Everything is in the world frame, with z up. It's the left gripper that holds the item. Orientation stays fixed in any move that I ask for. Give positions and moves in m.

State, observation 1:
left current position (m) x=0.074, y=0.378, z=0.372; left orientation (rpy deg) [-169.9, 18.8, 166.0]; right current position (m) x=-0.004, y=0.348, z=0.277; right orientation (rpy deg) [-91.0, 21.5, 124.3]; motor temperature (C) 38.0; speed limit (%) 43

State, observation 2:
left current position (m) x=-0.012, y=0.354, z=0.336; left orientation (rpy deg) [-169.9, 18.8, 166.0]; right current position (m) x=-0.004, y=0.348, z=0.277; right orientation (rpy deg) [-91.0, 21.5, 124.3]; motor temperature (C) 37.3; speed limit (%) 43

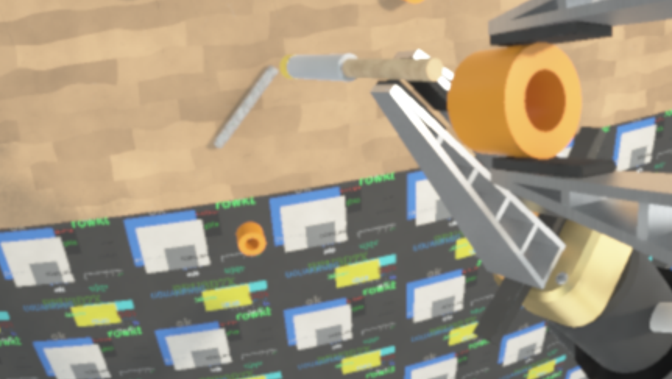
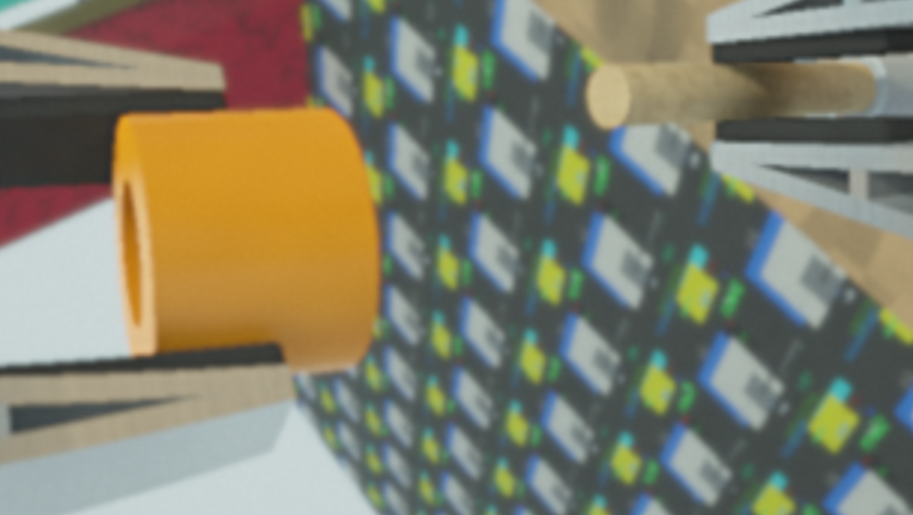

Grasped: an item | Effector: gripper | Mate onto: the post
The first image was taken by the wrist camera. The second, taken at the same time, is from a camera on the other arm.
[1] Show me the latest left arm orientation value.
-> [-169.9, 18.8, 166.0]
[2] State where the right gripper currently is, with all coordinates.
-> x=-0.004, y=0.348, z=0.277
